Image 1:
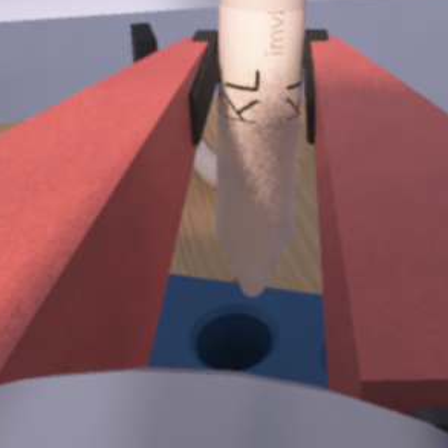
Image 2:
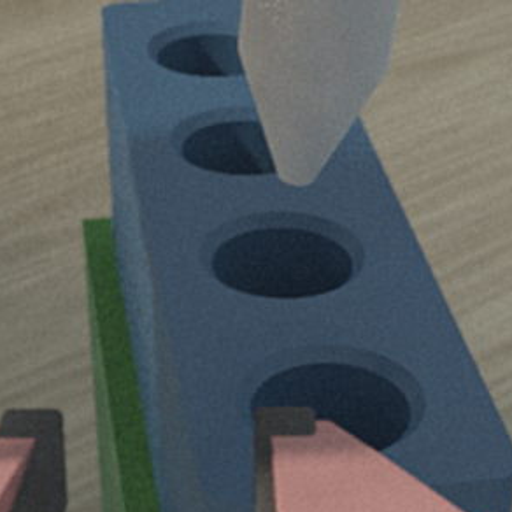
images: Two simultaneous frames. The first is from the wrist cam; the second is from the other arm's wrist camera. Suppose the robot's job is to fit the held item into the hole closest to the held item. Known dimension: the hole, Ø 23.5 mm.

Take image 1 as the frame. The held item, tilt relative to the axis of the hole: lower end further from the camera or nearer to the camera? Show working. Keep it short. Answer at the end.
If it were straight, the held item would be seen about 50° from end-on
It's seen about 55° from end-on
Its tail end leans 55 - 50 = 5° further from the camera, so its lower end points nearer to the camera
So: Nearer
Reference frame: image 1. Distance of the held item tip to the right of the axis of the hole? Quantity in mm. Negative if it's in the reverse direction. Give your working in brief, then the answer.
Lower end at (252,290), hole at (234,335)
Gap along the axis ≈ 17.1 mm
Pushed straight in, it lands at (253,336)
Its miss has a component of 19.1 px to the right
Scale that way ≈ 3.33 px/mm
Offset = 19.1 / 3.33 = 5.7 mm
So: 5.7
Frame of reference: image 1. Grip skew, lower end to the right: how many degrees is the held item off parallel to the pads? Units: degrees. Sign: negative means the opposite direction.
-3
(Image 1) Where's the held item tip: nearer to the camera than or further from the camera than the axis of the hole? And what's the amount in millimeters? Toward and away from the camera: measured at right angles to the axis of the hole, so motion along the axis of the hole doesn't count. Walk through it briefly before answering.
Image 1: lower end at (252,290), hole at (234,335)
Image 2: lower end at (296,176), hole at (282,253)
Let g be the gap along the axis, d the offset away from image 1's camera, and s the offset to the right in image 1
s ≈ 5.7 mm
In image 1 it looks 11.7 mm out along the axis: 0.73 g + 0.69 d - 0.01 s = 11.7
In image 2 it looks 1.8 mm across the axis (right is positive): 0.88 d + 0.47 s = 1.8
Solving: g = 17.0 mm, d = -1.0 mm
So: 1.0 mm nearer
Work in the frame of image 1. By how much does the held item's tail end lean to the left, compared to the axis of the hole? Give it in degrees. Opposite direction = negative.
-3
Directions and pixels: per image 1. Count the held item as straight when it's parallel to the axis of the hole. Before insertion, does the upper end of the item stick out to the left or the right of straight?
right
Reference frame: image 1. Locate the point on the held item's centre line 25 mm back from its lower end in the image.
(255,213)
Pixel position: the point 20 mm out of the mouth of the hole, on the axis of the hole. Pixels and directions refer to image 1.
(232,281)
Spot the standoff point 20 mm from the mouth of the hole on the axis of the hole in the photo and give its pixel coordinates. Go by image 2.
(285,142)
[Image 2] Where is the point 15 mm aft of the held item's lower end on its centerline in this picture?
(309,86)
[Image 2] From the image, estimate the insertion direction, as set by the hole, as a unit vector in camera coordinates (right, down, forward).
[-0.02, 0.76, 0.65]
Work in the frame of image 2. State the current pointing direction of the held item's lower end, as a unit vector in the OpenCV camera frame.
[-0.11, 0.75, 0.65]
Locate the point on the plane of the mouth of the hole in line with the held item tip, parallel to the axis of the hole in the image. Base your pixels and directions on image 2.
(292,271)
